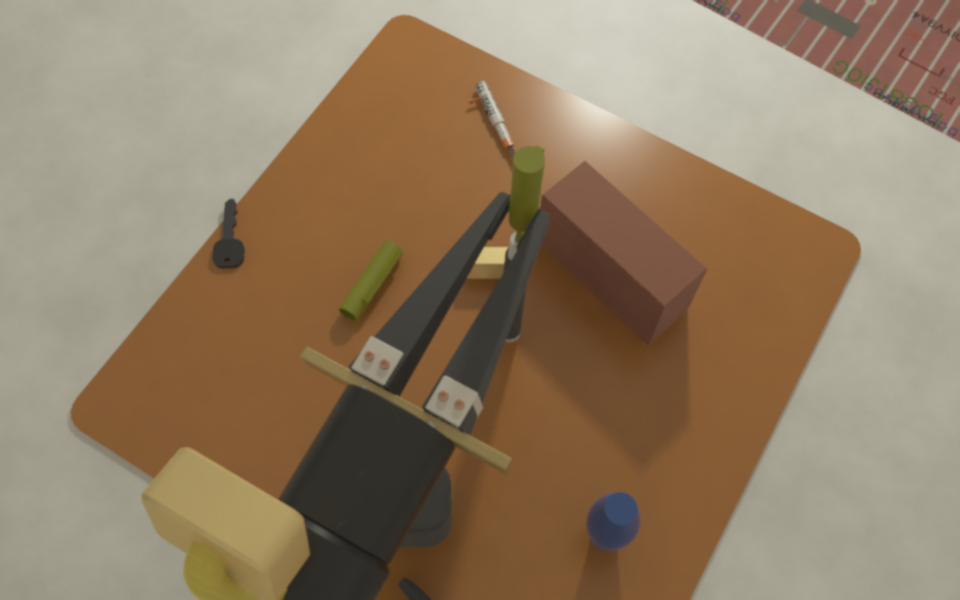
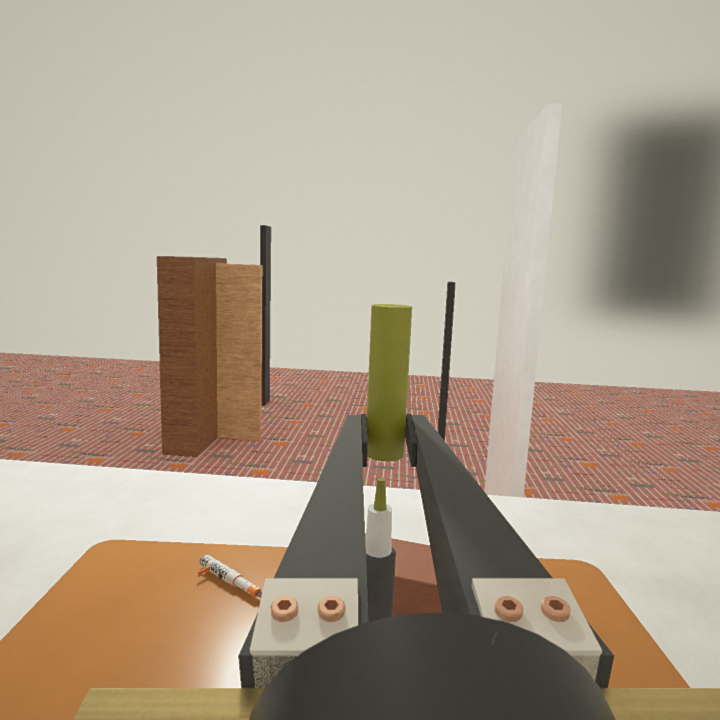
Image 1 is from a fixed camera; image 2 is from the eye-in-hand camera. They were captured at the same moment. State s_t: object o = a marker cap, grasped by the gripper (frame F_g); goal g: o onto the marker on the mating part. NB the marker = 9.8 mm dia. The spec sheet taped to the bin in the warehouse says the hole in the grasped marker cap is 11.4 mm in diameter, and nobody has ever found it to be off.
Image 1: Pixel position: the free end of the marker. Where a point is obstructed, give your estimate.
(520, 228)
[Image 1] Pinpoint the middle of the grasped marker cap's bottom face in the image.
(522, 219)
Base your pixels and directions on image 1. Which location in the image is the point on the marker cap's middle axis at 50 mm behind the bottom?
(528, 163)
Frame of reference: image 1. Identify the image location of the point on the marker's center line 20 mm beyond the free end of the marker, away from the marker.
(522, 207)
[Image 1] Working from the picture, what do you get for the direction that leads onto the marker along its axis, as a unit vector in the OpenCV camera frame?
[-0.02, 0.43, 0.90]
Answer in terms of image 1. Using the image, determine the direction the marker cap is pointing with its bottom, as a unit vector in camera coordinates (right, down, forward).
[-0.02, 0.43, 0.90]
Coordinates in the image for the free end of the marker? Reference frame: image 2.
(381, 479)
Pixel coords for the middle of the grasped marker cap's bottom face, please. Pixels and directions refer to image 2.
(384, 454)
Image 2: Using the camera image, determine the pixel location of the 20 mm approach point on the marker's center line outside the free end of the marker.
(383, 425)
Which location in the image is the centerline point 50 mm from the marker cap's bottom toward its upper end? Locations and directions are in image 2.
(391, 314)
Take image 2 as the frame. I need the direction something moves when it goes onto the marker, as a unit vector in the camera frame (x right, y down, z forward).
[-0.04, 0.98, 0.18]
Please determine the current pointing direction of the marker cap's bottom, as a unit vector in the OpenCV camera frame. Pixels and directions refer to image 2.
[-0.04, 0.98, 0.18]
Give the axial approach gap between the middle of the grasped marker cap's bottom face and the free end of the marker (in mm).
9.3 mm
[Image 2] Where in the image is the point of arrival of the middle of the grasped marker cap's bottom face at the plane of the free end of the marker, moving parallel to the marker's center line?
(383, 479)
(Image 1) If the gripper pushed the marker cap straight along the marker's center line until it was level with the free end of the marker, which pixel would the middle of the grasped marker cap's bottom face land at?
(521, 229)
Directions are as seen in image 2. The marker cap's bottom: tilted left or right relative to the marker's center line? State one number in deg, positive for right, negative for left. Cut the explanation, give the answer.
0
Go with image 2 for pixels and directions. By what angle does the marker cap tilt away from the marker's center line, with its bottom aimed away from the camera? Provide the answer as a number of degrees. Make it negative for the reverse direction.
0
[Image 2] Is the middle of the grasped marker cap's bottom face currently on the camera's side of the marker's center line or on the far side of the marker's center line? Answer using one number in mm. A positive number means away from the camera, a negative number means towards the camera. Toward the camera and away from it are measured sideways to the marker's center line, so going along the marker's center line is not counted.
0.0
